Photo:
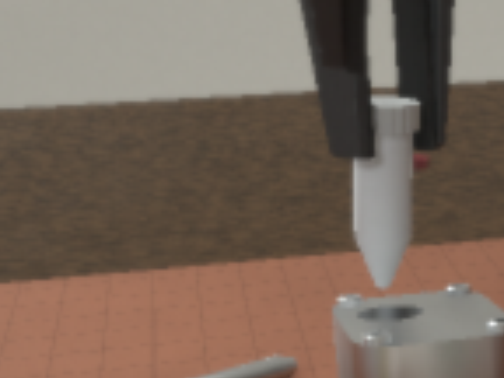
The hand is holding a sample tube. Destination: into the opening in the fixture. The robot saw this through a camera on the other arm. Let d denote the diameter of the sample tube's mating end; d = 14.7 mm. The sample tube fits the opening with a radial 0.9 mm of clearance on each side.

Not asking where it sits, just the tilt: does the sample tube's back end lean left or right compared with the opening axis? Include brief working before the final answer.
Tip at [383, 286]
30 mm back along its center line: [382, 169]
If it were straight, that would be at [373, 168]
The difference has a component of 9.1 px right
At about 3.97 px/mm, that's 9.1 / 3.97 = 2.3 mm
Its back end leans asin(2.3 / 30) = 4° that way, so its tip points left
So: Right
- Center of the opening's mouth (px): [390, 313]
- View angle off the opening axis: 77 degrees
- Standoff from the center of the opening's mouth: 3.5 mm
